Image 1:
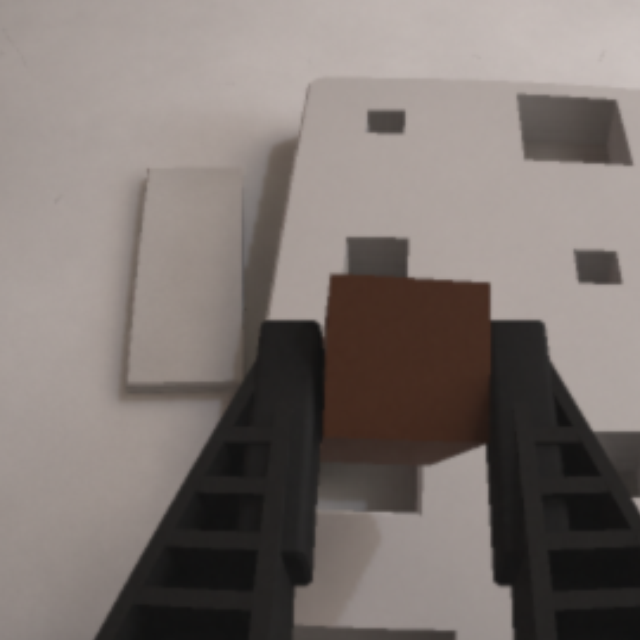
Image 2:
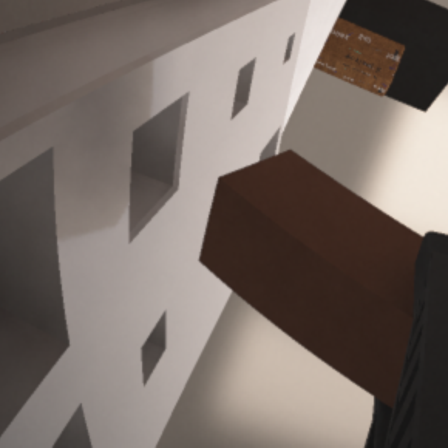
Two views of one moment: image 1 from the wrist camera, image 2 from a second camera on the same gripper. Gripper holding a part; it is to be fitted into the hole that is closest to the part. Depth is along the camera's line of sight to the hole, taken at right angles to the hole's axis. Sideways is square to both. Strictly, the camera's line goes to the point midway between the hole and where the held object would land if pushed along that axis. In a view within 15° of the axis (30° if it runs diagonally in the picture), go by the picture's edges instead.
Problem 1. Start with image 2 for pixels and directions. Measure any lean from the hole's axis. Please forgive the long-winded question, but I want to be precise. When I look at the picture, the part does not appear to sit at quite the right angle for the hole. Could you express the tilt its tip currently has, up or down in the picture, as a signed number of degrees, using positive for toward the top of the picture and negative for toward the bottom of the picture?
+19°
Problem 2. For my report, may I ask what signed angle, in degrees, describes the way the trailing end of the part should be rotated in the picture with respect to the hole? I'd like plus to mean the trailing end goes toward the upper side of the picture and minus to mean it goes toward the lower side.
+19°
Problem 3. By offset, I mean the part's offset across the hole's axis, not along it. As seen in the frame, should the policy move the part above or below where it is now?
Above
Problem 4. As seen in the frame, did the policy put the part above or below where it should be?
Below
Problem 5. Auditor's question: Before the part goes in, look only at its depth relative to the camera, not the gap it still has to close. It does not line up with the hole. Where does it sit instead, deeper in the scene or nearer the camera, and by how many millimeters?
Deeper in the scene, 2.2 mm
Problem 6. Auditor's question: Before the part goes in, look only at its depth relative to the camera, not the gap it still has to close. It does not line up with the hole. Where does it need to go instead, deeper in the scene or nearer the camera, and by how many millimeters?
Nearer the camera, 2.2 mm
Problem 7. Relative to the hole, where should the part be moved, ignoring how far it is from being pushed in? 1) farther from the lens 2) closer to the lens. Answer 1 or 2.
2
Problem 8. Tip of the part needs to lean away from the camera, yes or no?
No
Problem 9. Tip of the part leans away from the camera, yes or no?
Yes
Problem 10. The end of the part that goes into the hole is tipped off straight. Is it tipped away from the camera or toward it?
away
